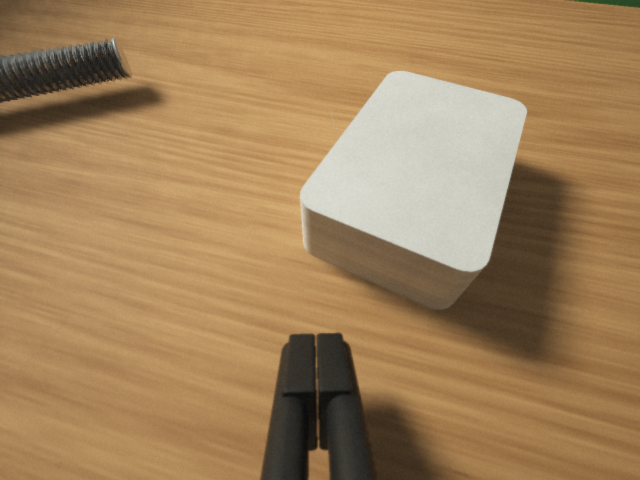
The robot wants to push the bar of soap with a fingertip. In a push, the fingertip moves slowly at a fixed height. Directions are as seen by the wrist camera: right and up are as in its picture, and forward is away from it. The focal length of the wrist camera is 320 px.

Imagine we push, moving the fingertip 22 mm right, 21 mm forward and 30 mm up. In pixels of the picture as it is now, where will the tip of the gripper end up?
(383, 246)

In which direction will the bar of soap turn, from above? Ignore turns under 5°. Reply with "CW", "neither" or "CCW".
neither
